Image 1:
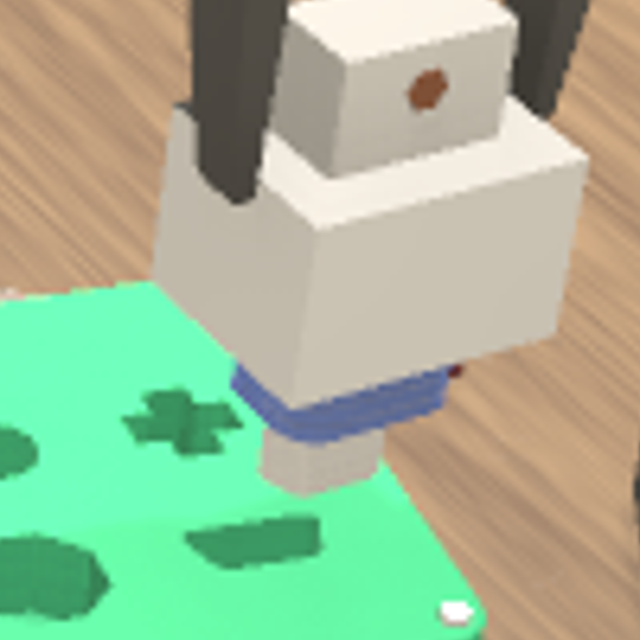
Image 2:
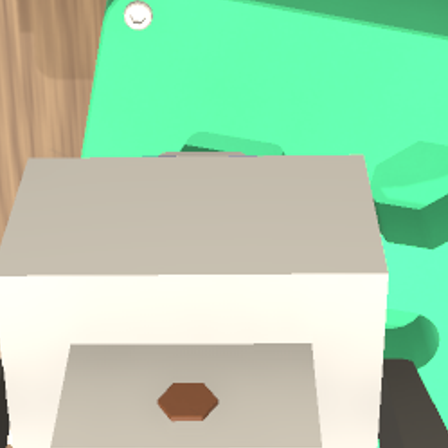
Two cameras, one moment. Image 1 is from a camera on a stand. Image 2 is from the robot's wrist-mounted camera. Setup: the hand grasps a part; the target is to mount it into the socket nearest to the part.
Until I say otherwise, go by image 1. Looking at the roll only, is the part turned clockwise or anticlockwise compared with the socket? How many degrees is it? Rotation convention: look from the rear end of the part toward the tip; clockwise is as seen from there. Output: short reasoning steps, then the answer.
Across its tip, its midline runs from [273, 488] to [374, 459]
Matched to the socket, that would run from [267, 481] to [380, 466]
So it's rolled about 12° anticlockwise
Answer: anticlockwise, 12 degrees
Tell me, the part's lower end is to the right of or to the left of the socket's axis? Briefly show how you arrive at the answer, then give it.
Tip at [324, 473], socket at [259, 542]
Gap along the axis ≈ 14.8 mm
Pushed straight in, it lands at [313, 556]
Its miss has a component of 55.3 px to the right
Scale that way ≈ 6.86 px/mm
Offset = 55.3 / 6.86 = 8.1 mm
Answer: right
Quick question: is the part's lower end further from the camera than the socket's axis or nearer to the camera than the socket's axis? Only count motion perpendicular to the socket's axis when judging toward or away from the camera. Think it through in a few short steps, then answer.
Image 1: tip at [324, 473], socket at [259, 542]
Image 2: tip at [202, 172], socket at [232, 163]
Let g be the gap along the axis, d the offset away from image 1's camera, and s the offset to the right in image 1
s ≈ 8.1 mm
In image 1 it looks 11.0 mm out along the axis: 0.81 g + 0.59 d = 11.0
In image 2 it looks -5.0 mm across the axis (right is positive): -0.66 d - 0.75 s = -5.0
Solving: g = 14.8 mm, d = -1.6 mm
Answer: nearer
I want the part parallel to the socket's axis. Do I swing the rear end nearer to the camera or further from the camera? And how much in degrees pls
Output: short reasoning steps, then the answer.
If it were straight, the part would be seen about 55° from end-on
It's seen about 56° from end-on
Its rear end leans 56 - 55 = 1° further from the camera, so its tip points nearer to the camera
Answer: nearer, 1 degree
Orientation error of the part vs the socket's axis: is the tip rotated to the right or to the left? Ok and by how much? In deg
left, 1 degree
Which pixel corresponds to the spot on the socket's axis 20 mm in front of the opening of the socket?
[273, 431]
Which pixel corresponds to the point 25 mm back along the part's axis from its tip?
[348, 328]
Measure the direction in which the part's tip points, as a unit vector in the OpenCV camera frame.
[-0.06, 0.78, 0.62]
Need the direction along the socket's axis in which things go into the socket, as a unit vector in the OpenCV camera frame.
[-0.03, 0.77, 0.63]
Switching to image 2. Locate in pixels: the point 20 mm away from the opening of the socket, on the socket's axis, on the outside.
[236, 222]
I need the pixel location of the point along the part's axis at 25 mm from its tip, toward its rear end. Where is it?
[198, 255]
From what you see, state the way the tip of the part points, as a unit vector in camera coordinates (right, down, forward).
[0.03, -0.50, 0.87]
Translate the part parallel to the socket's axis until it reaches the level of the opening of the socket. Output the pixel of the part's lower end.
[201, 132]
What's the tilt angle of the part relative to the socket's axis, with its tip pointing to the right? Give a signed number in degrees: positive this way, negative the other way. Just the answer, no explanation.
2
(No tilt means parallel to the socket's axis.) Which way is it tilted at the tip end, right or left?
right
